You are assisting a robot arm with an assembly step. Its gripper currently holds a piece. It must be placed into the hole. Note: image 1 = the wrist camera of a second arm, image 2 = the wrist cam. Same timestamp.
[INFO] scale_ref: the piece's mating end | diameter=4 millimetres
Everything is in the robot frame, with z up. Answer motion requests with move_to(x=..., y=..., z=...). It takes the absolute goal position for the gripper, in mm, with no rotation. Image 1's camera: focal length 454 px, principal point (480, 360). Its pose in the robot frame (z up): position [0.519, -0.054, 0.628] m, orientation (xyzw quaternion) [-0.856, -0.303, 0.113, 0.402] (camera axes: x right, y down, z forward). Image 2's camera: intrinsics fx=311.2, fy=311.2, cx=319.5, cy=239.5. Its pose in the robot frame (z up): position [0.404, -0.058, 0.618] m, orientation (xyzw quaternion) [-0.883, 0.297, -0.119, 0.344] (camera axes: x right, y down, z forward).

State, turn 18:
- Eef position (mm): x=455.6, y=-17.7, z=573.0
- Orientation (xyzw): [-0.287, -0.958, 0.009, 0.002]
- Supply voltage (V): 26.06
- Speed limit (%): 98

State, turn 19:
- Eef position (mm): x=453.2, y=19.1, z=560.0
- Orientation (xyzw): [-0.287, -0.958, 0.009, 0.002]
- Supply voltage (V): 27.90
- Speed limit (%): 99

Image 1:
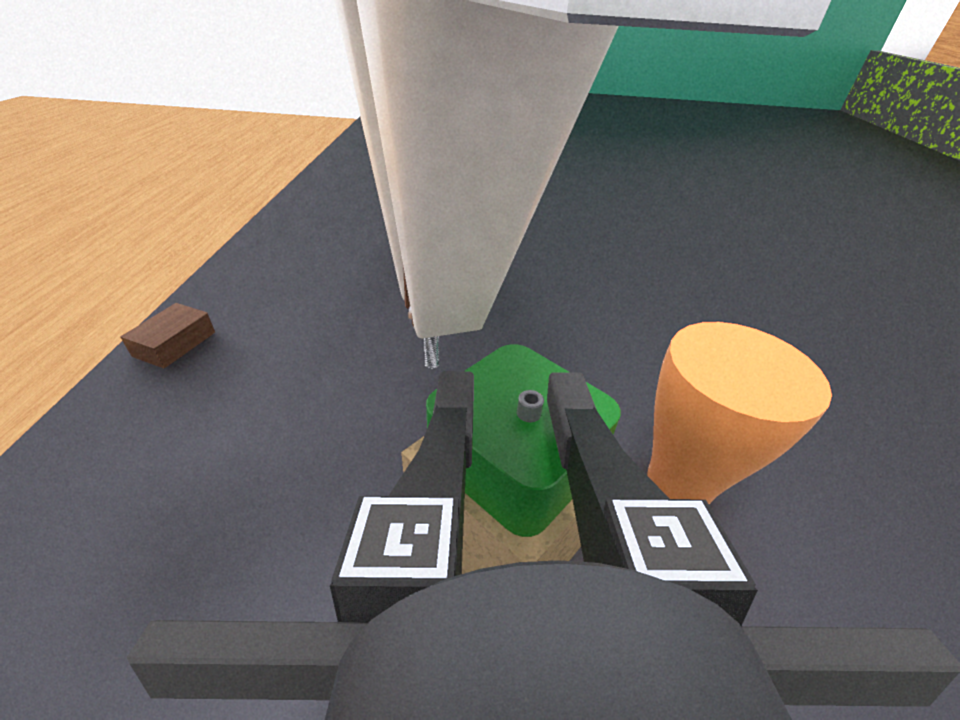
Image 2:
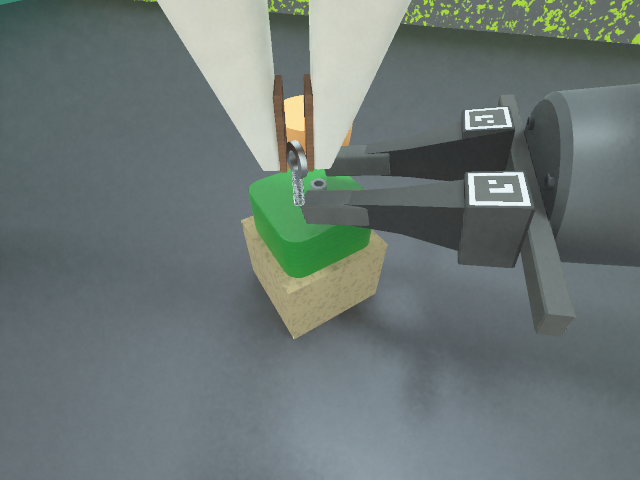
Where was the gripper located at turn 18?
x=455.6, y=-17.7, z=573.0

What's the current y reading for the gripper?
19.1 mm
